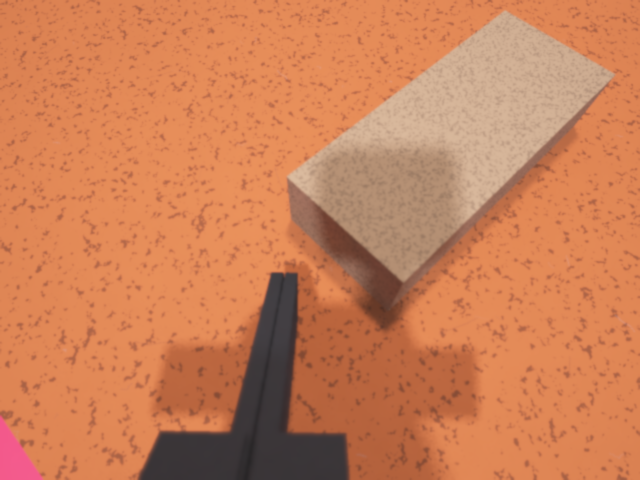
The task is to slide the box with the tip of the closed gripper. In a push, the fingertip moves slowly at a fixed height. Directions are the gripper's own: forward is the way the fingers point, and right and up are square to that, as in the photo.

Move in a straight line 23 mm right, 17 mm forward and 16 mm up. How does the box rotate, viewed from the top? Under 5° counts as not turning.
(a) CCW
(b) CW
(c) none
c
